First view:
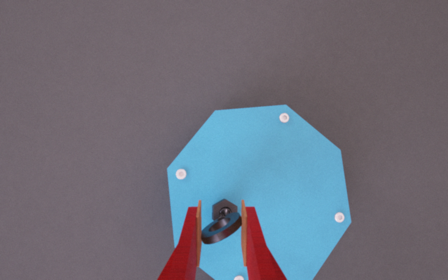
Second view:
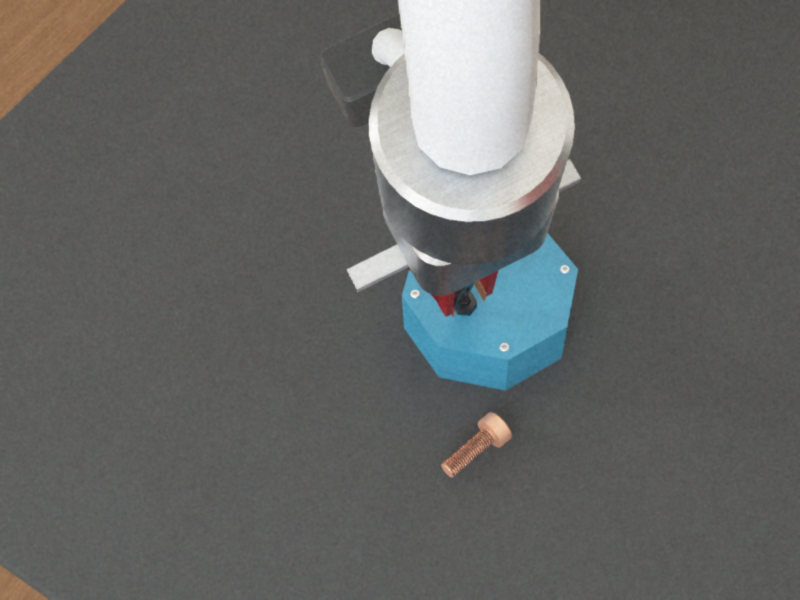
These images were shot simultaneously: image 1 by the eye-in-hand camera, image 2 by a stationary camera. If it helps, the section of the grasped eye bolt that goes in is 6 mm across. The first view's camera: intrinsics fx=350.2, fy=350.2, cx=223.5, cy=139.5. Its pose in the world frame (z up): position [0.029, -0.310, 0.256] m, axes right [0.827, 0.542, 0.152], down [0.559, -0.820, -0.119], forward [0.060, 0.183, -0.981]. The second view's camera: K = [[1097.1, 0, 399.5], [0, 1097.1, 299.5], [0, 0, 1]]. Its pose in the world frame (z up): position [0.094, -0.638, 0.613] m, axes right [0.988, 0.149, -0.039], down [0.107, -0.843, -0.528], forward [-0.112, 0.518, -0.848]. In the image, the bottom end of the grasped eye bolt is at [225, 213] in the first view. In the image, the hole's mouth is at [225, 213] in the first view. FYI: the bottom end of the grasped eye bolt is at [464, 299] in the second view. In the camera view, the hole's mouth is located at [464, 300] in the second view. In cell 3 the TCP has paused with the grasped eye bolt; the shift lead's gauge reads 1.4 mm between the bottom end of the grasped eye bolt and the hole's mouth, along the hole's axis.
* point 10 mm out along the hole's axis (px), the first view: [228, 215]
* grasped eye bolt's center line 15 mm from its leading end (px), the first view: [222, 225]
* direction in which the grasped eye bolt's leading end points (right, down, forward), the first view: [0.12, -0.15, 0.98]
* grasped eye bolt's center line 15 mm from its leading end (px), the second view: [462, 294]
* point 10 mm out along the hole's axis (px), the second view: [465, 291]
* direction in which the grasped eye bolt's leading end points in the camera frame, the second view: [0.16, 0.19, 0.97]
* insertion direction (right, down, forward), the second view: [0.04, 0.53, 0.85]
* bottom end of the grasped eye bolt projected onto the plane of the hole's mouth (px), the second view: [464, 300]
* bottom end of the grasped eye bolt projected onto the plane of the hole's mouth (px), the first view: [225, 213]
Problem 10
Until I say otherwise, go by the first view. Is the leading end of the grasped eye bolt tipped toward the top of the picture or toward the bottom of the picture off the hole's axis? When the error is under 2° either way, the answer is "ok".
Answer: up
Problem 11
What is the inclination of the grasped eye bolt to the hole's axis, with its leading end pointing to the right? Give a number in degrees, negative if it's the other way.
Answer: 15
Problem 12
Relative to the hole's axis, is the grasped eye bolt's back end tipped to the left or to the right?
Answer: left
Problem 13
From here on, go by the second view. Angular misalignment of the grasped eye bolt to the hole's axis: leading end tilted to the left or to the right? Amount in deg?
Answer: right, 6°
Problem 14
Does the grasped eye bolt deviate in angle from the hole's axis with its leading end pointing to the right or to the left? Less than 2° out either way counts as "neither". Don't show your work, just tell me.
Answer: right
